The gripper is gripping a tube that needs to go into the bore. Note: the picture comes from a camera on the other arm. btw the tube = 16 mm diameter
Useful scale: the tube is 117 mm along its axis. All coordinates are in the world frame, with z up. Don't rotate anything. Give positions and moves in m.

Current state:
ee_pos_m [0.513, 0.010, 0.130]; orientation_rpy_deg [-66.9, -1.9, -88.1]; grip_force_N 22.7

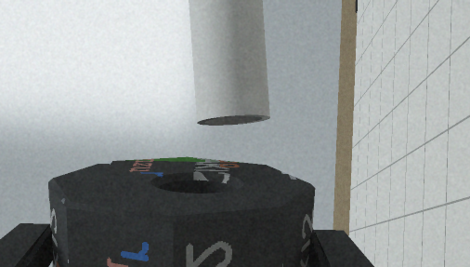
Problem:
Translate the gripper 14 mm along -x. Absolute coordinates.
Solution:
[0.499, 0.010, 0.130]
